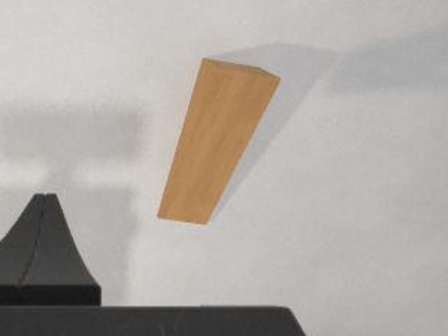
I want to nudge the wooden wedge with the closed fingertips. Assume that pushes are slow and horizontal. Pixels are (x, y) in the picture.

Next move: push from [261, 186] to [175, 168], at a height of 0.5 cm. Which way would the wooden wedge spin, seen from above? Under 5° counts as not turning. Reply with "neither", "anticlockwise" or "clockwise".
clockwise
